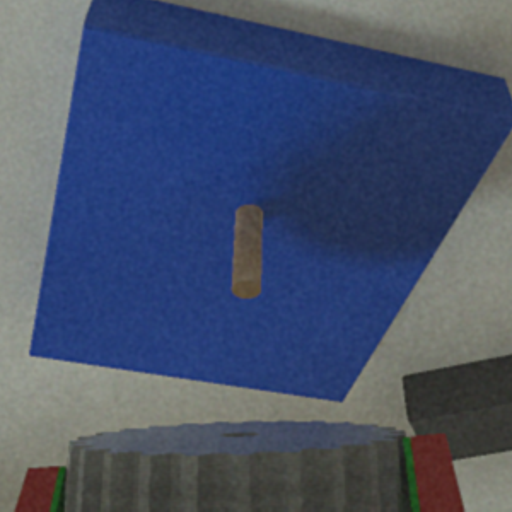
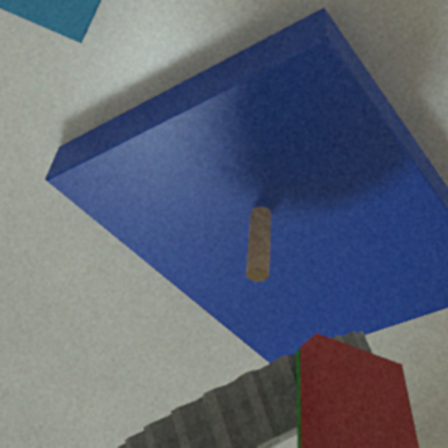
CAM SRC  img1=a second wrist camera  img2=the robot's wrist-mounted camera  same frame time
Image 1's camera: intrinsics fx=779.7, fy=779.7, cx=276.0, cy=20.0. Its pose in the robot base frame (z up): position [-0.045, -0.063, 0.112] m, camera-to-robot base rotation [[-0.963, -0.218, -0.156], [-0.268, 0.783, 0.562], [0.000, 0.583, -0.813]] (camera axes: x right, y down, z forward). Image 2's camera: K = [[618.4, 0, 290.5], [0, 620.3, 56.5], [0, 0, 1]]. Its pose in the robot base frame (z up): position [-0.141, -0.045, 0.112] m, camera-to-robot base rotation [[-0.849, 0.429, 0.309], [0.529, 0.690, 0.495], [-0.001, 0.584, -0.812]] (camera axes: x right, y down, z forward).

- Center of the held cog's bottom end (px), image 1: (239, 434)
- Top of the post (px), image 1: (246, 289)
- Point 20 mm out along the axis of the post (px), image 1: (242, 402)
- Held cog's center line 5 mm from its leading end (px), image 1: (239, 473)
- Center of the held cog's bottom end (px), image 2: (246, 391)
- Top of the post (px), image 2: (257, 274)
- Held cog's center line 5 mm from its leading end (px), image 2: (256, 419)
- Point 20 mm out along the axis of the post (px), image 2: (253, 363)
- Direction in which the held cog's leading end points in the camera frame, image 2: [-0.40, -0.77, 0.50]
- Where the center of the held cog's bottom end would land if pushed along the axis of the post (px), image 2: (253, 273)
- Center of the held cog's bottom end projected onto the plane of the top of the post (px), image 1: (245, 286)

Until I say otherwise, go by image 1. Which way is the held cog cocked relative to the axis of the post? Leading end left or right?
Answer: Left

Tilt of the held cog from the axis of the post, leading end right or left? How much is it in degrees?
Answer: 3° left

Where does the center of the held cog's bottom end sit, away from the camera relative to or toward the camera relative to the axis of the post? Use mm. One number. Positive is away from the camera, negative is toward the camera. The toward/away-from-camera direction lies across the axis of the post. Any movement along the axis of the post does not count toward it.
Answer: -1

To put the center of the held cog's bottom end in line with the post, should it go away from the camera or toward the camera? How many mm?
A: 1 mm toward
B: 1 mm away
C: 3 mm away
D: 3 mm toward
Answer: B

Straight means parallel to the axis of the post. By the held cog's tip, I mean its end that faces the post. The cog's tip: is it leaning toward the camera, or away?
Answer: toward

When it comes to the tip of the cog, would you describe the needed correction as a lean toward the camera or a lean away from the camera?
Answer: Away

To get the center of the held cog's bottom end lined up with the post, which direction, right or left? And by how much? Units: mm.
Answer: 0 mm

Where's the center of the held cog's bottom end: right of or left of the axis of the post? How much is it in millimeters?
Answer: 0 mm
